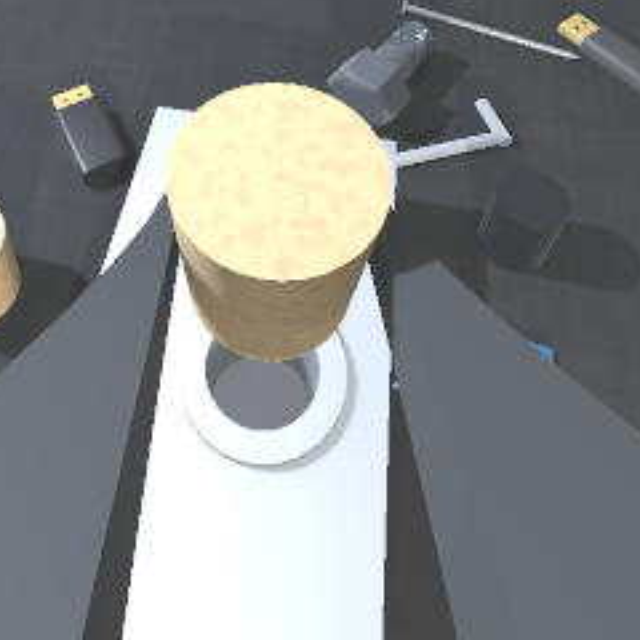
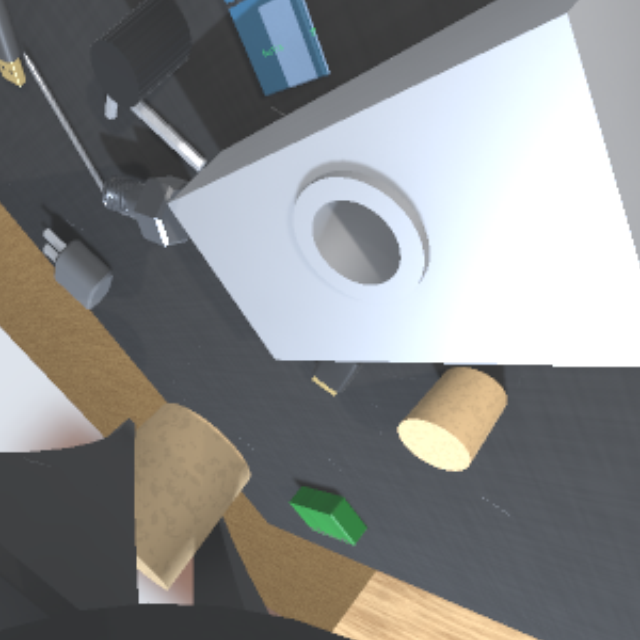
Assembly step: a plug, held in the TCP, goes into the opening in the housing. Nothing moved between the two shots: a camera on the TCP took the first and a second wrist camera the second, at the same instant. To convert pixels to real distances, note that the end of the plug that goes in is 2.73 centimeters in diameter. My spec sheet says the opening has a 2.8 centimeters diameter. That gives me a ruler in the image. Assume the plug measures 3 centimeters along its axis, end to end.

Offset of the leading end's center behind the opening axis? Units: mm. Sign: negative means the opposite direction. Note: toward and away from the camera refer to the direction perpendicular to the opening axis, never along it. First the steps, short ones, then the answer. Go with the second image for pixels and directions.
The second image: leading end at (204, 443), opening at (354, 244)
The first image: leading end at (269, 275), opening at (262, 366)
Let g be the gap along the axis, d the offset away from the second image's camera, and s the offset to the right in the second image
s ≈ 4.8 mm
In the second image it looks 50.5 mm out along the axis: 0.78 g + 0.63 d - 0.01 s = 50.5
In the first image it looks 12.9 mm out along the axis: 0.34 g + 0.87 d - 0.35 s = 12.9
Solving: g = 74.9 mm, d = -12.5 mm
So: -12.5
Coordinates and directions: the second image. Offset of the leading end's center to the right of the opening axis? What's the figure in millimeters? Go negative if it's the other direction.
4.8
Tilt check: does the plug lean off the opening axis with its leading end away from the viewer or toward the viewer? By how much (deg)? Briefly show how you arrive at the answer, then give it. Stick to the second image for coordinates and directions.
If it were straight, the plug would be seen about 74° from end-on
It's seen about 72° from end-on
Its back end leans 74 - 72 = 2° toward the viewer, so its leading end points away from the viewer
So: Away, 2°
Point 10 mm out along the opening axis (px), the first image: (263, 350)
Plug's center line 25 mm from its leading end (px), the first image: (276, 190)
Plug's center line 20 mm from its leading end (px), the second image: (146, 509)
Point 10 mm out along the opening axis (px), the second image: (333, 268)
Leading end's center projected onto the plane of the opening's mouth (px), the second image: (391, 229)
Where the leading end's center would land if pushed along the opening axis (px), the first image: (261, 431)
